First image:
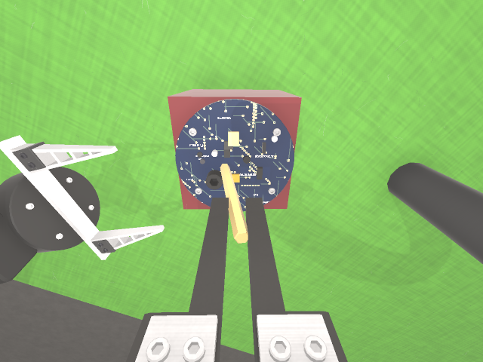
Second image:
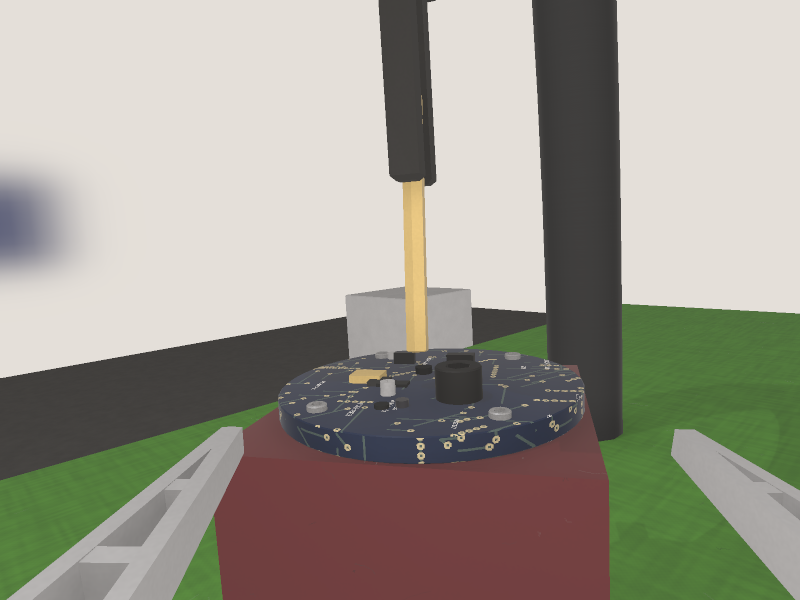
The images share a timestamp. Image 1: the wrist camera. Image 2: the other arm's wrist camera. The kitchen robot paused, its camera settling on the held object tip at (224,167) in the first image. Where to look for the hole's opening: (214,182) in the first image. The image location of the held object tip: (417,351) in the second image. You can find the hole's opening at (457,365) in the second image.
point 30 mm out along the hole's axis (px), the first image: (209,201)
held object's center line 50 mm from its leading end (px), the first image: (232,199)
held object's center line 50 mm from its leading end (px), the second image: (413,195)
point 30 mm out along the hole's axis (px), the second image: (453,263)
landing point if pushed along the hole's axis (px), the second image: (418,357)
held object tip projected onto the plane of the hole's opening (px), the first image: (224,166)
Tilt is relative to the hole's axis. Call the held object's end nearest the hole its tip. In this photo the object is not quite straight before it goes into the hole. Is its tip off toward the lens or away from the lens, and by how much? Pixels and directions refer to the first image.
Away from the lens, 2°
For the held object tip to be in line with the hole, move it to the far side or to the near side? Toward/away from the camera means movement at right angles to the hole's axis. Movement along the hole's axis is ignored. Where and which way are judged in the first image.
far side
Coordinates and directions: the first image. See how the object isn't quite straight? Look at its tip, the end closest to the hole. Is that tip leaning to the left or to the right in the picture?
Left
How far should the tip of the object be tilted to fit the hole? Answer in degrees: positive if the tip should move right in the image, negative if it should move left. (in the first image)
+8°
